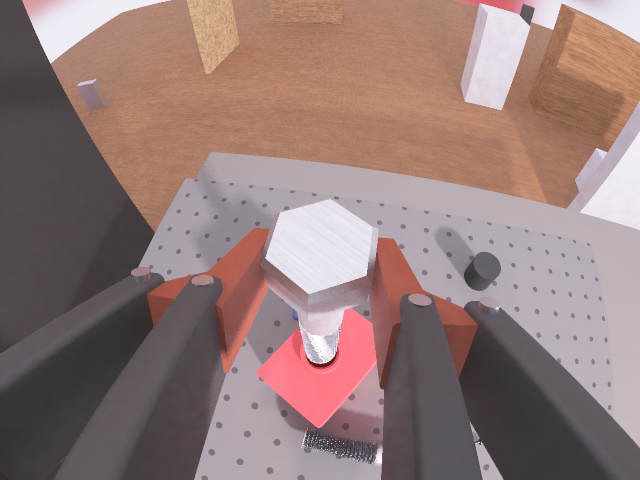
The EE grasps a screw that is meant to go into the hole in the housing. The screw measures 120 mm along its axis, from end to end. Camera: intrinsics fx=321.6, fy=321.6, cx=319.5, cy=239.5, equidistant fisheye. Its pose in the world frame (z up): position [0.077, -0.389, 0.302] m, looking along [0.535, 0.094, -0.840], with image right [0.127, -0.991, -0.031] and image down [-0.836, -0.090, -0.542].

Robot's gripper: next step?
It's lined up and straight, so push it straight in.
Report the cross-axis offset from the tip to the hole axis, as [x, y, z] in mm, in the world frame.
[-0.2, 0.0, 0.0]
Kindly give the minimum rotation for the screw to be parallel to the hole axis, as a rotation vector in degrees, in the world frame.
[-2, 0, 0]
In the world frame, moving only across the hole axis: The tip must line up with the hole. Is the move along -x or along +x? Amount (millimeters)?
-x, 0.2 mm
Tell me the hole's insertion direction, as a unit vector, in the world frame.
[0.00, 0.00, -1.00]
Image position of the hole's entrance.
(320, 351)
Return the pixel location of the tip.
(320, 348)
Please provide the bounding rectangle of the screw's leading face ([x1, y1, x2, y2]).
[305, 334, 335, 362]
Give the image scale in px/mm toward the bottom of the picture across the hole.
1.5
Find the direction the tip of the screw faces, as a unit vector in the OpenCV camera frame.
[0.00, 0.55, 0.84]
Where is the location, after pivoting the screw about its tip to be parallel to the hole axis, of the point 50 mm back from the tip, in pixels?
(317, 323)
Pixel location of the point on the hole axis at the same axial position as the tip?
(320, 348)
